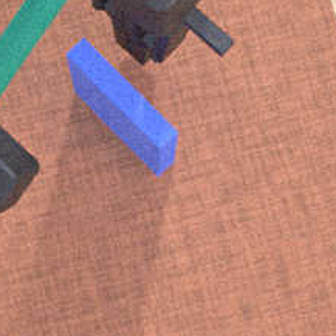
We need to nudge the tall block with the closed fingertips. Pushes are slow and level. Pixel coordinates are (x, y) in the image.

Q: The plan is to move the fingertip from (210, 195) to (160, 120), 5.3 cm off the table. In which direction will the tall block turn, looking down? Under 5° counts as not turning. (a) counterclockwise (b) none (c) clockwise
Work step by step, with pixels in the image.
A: In the image, it goes mostly up.
The center of mass is at (123, 111). Projected to the push's height, it's at (122, 105).
The push's line passes right of the center of mass.
Pushing up, right of the center of mass, turns it counterclockwise.
Answer: a
